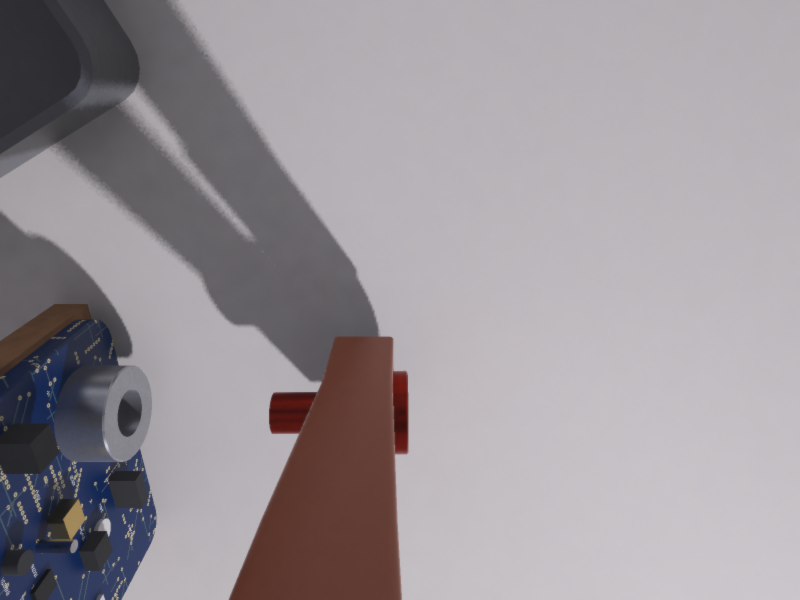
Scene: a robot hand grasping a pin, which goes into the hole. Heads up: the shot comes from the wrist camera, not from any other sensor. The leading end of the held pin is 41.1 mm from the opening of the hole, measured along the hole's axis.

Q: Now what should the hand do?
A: It's lined up and straight, so push it straight in.
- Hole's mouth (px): (130, 412)
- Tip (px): (273, 412)
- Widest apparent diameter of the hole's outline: 48 px
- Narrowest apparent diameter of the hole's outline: 24 px
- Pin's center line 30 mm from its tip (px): (379, 412)
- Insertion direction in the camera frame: [-1.00, 0.00, 0.00]
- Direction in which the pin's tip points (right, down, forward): [-1.00, 0.01, 0.00]
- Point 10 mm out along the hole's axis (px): (165, 412)
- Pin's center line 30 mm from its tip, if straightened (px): (379, 412)
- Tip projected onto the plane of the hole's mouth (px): (130, 412)
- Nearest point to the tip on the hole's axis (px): (274, 412)
